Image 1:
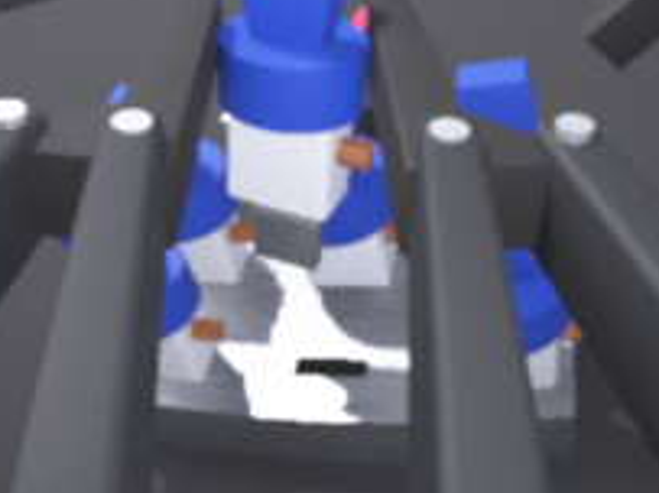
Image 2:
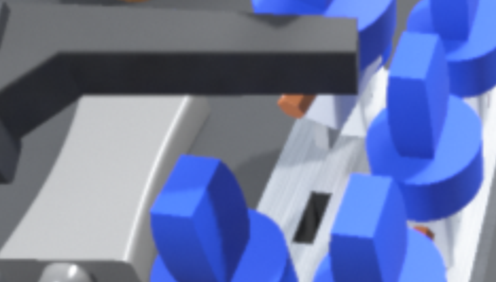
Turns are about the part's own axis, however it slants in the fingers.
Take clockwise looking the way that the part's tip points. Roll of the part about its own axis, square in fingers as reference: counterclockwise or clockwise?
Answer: clockwise

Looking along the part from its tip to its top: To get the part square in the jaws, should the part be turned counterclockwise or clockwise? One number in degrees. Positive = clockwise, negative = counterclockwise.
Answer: 23.6

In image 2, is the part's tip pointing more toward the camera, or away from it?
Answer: away
